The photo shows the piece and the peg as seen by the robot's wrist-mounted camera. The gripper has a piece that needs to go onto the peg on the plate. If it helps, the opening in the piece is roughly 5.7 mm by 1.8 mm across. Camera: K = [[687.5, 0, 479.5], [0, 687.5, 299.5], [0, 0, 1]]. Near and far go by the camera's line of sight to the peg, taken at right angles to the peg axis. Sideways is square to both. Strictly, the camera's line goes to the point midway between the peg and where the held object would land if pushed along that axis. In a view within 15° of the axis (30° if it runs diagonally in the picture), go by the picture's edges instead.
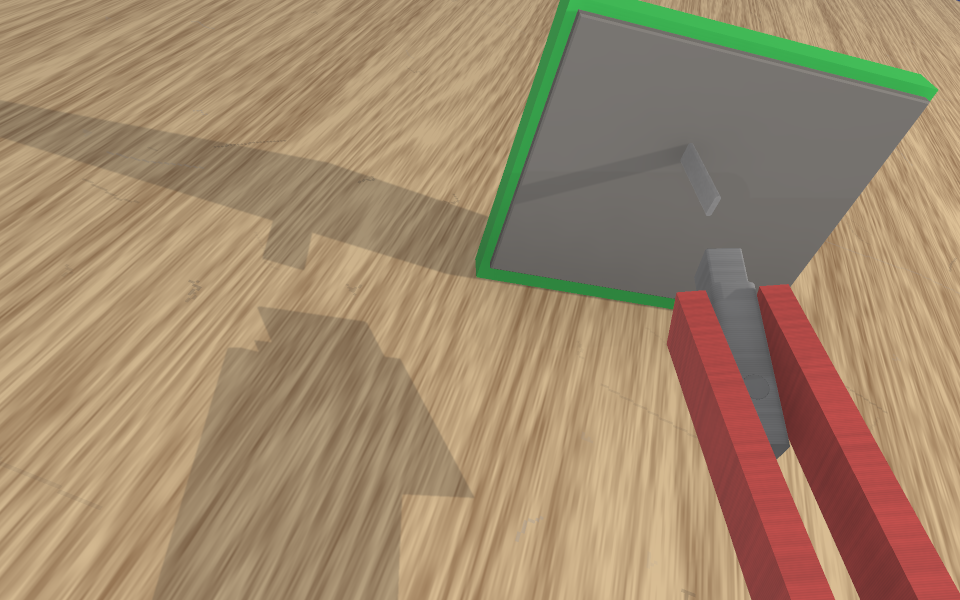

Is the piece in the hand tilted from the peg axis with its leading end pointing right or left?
right

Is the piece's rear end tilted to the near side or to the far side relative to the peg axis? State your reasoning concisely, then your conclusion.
If it were straight, the piece would be seen about 45° from end-on
It's seen about 58° from end-on
Its rear end leans 58 - 45 = 13° to the far side, so its leading end points to the near side
Final answer: far side

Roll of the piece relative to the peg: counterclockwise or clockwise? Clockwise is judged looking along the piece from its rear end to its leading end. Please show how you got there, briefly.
Across its leading end, its midline runs from [699, 263] to [734, 262]
Matched to the peg, that would run from [701, 260] to [732, 265]
So it's rolled about 18° counterclockwise
Final answer: counterclockwise

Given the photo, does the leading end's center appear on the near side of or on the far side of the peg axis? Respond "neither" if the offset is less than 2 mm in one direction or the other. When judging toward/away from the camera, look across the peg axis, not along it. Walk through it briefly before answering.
Leading end at [716, 262], peg at [713, 206]
Gap along the axis ≈ 12.7 mm
Pushed straight on, it lands at [699, 225]
Its miss has a component of 11.1 px to the far side
Scale that way ≈ 3.49 px/mm
Offset = 11.1 / 3.49 = 3.2 mm
Final answer: far side

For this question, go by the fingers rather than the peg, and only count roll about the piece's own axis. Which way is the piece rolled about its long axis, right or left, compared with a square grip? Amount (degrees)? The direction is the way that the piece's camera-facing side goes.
1° left
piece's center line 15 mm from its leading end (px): [729, 327]
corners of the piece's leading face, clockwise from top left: [705, 247], [741, 247], [727, 276], [693, 277]
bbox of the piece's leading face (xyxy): [693, 247, 741, 277]
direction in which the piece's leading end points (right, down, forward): [0.01, -0.86, 0.50]
